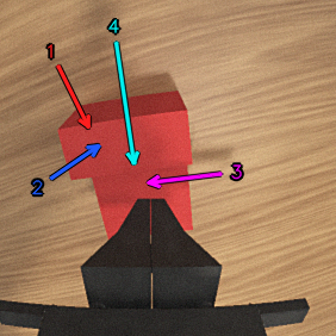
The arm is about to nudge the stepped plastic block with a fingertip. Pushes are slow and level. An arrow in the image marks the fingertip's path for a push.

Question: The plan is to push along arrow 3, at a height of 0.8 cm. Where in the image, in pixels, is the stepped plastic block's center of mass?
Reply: (134, 155)

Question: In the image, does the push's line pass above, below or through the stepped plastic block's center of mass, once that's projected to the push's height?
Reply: Below it

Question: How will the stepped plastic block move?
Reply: It slides, and turns clockwise by about 30° (seen from above).
